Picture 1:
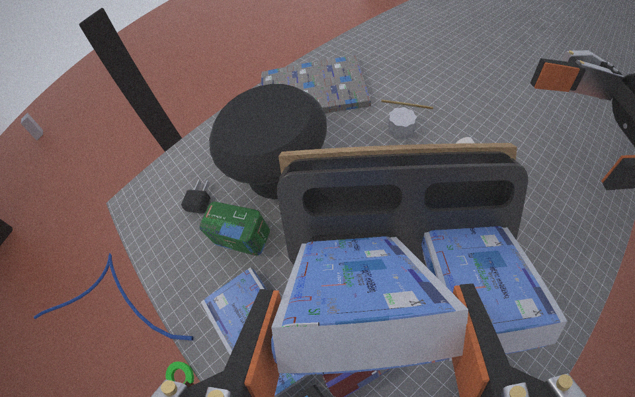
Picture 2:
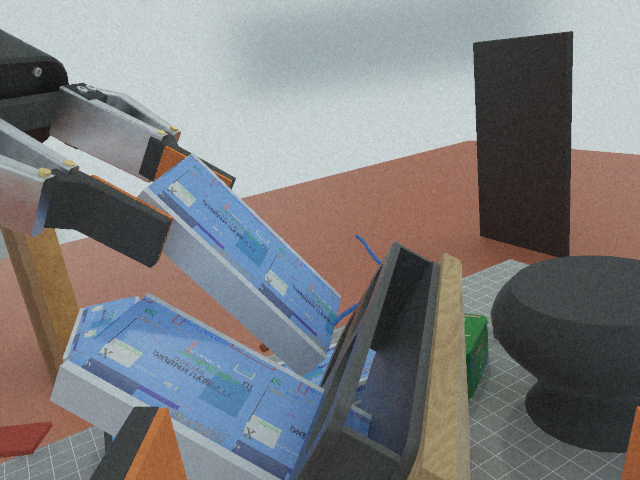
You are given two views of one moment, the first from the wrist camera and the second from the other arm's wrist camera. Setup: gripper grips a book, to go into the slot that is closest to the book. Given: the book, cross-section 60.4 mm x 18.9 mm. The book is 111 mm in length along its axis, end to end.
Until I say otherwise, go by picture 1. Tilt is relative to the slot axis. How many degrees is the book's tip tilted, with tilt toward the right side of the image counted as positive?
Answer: -5°

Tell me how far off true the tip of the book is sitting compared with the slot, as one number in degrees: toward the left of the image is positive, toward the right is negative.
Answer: 5°

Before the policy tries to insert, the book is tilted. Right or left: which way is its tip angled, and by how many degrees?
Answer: Left, 5 degrees

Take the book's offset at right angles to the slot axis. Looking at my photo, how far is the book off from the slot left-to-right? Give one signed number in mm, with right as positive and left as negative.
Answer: -4 mm

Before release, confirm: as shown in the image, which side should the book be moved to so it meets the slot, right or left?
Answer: Right

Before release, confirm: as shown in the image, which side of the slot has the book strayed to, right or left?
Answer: Left

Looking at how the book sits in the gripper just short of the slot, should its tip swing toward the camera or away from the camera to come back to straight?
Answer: Its tip should swing 21° toward the camera.

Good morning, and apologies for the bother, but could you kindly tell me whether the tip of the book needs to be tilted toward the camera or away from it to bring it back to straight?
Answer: Toward

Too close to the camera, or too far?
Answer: Too close.

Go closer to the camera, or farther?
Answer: Farther.

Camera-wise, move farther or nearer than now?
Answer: Farther
